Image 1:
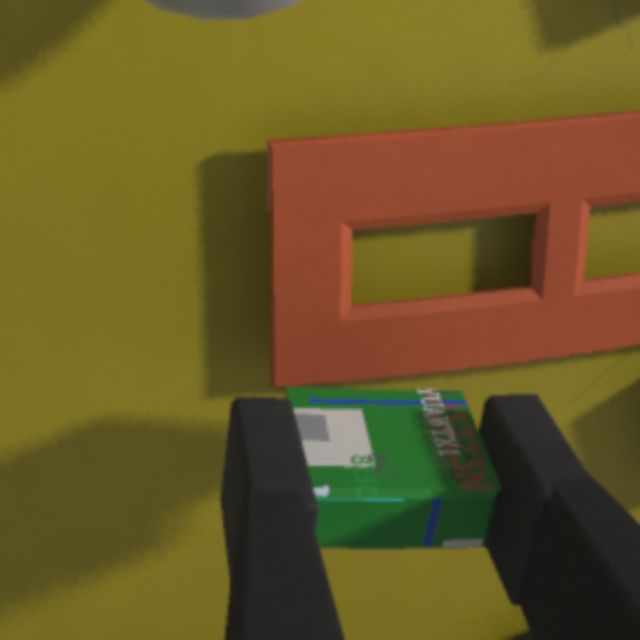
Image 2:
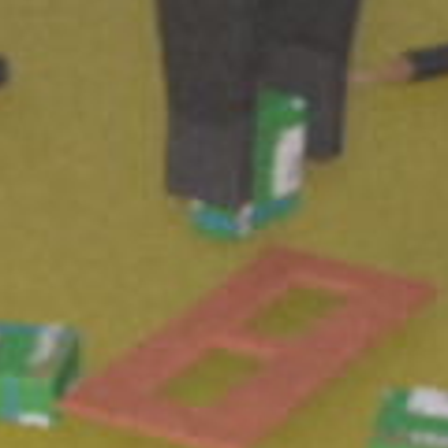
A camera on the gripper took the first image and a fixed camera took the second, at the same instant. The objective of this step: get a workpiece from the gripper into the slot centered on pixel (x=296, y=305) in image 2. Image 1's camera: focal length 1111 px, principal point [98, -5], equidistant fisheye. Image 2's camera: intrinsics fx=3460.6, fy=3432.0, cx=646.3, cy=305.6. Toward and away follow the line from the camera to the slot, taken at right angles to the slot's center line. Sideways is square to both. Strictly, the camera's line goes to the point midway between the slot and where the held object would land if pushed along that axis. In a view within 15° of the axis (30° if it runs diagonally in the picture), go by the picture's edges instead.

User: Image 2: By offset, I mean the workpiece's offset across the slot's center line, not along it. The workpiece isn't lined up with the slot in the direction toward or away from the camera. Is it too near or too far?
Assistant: Too far
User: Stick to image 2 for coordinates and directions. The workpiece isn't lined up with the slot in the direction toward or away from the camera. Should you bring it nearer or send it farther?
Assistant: Nearer
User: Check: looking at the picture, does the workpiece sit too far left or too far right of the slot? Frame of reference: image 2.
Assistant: Too far left
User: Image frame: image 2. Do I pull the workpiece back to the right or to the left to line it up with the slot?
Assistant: right
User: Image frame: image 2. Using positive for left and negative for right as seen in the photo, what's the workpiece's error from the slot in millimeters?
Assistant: +10.0 mm
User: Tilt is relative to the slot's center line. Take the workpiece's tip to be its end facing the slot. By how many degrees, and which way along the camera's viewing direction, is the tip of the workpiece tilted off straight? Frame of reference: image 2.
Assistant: 3° toward the camera
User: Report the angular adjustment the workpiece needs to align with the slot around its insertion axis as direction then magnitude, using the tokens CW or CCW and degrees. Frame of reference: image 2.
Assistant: CCW 6
